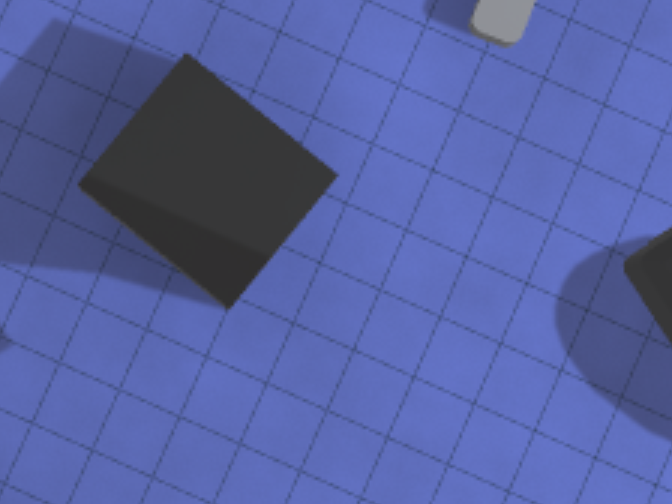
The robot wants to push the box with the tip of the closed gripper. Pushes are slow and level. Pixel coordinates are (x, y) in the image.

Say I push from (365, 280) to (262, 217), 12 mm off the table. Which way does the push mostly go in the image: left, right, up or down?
left

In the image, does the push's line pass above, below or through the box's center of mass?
Through it

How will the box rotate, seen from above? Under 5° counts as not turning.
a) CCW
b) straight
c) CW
b
